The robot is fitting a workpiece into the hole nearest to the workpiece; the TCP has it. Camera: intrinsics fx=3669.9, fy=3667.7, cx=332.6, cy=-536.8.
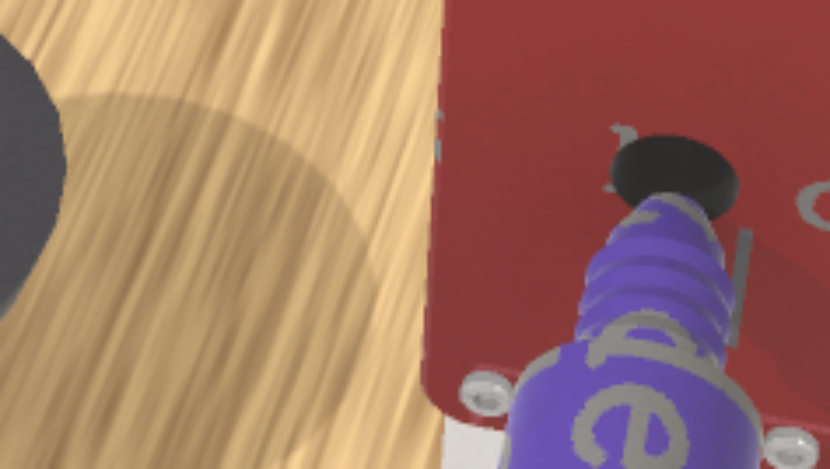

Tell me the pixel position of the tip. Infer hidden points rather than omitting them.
(672, 215)
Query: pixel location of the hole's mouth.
(674, 180)
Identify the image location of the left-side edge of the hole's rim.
(610, 167)
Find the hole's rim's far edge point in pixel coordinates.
(666, 222)
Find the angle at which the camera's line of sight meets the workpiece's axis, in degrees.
48.7°
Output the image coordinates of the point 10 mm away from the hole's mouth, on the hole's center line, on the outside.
(655, 285)
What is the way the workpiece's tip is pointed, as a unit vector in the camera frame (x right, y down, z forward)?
[0.20, -0.59, 0.78]
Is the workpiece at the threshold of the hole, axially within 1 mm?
Yes
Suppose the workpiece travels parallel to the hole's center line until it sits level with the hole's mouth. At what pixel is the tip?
(673, 214)
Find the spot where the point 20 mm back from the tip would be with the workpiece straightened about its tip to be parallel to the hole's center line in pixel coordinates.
(634, 433)
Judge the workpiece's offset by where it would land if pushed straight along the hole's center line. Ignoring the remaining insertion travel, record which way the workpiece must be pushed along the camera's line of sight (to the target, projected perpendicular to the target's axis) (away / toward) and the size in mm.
Toward, 4 mm
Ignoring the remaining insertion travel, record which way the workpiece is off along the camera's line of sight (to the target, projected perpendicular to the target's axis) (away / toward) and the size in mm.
Away, 4 mm
